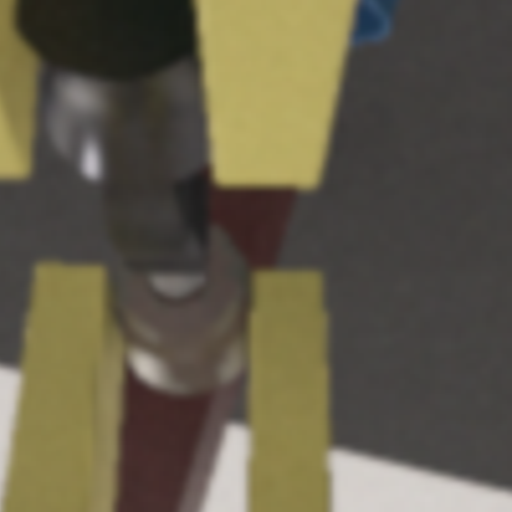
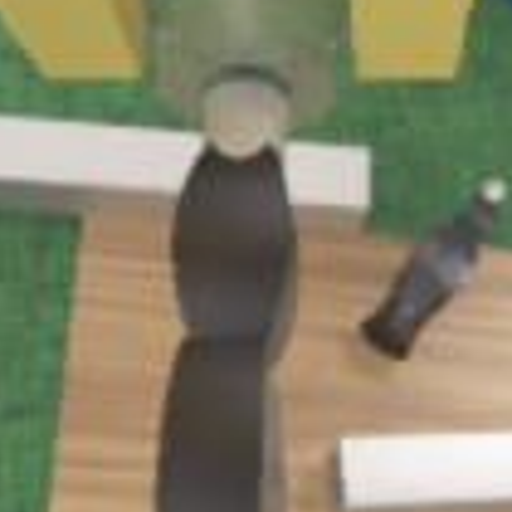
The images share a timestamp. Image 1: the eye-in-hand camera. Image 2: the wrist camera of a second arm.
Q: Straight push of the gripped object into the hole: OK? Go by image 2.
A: Yes. It's lined up and straight, so slide it straight in.
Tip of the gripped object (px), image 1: (177, 269)
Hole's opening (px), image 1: (177, 273)
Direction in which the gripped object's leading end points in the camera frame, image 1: [-0.02, 0.21, 0.98]
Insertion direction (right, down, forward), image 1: [-0.02, 0.21, 0.98]
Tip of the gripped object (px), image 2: (246, 99)
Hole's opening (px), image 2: (246, 90)
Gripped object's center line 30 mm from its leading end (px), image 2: (229, 447)
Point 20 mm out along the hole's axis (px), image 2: (235, 314)
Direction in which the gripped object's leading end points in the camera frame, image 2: [0.00, -0.94, 0.35]
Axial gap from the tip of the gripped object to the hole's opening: 0.8 mm
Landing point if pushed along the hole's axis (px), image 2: (247, 91)
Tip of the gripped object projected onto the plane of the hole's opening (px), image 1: (177, 271)
